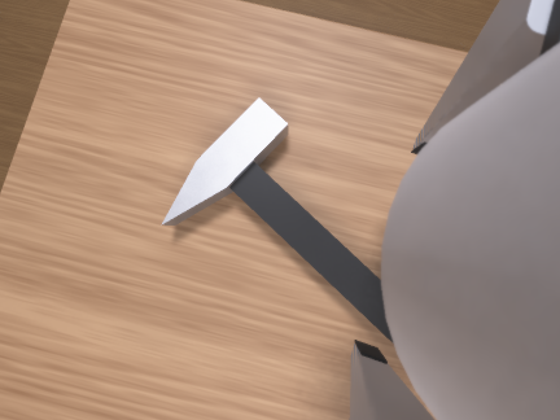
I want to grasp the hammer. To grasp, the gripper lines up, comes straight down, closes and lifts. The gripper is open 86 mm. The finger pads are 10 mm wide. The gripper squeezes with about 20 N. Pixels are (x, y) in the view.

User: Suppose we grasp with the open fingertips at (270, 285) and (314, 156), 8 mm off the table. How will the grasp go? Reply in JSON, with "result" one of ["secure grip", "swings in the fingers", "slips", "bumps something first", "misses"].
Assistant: {"result": "swings in the fingers"}
